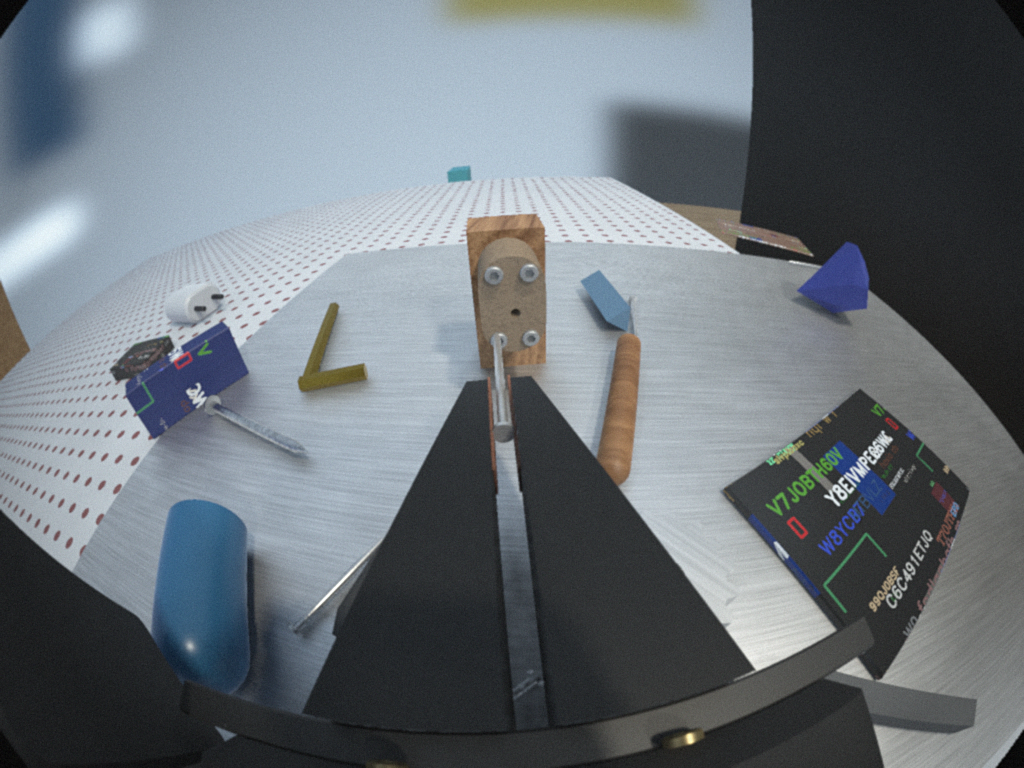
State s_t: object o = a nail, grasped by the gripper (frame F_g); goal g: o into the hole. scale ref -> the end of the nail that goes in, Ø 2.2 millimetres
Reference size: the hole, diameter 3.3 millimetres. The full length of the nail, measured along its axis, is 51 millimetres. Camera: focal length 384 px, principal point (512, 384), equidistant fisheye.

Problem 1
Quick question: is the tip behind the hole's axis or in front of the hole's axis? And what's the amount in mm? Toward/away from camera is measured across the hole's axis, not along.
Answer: 4.8 mm behind
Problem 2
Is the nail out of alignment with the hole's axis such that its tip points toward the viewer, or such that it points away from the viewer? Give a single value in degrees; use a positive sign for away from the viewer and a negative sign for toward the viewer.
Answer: 6
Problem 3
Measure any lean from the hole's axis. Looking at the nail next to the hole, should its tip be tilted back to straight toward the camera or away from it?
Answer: Its tip should be tilted back toward the camera.
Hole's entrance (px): (515, 313)
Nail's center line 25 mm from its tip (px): (499, 371)
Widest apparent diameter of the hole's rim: 10 px
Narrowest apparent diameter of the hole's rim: 9 px
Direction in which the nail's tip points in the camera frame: [-0.06, -0.52, 0.85]
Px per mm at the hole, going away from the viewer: 2.8
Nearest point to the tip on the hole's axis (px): (516, 316)
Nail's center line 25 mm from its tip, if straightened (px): (500, 379)
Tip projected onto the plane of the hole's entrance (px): (496, 329)
